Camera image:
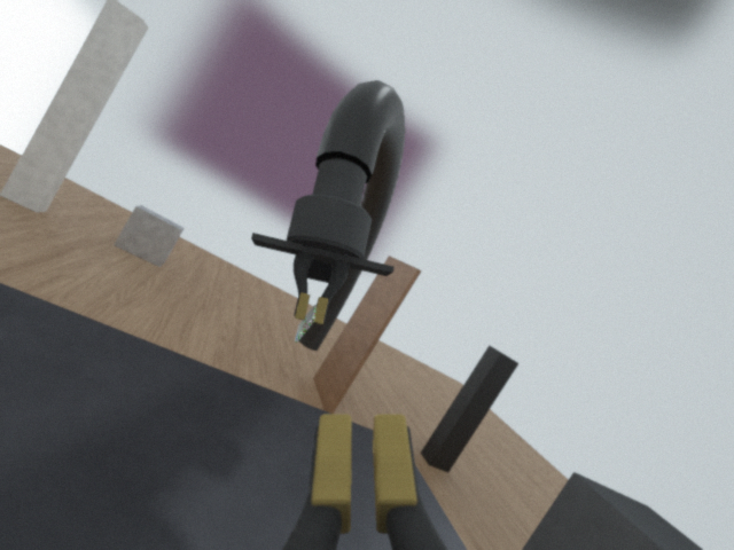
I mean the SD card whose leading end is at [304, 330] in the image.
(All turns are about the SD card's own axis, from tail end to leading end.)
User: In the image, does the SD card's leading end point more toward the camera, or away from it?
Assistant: toward

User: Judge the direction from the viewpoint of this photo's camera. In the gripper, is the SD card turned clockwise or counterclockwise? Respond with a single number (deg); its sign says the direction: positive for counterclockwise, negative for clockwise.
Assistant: -23

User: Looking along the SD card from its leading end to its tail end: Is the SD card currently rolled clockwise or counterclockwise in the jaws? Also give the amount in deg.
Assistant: clockwise, 23°
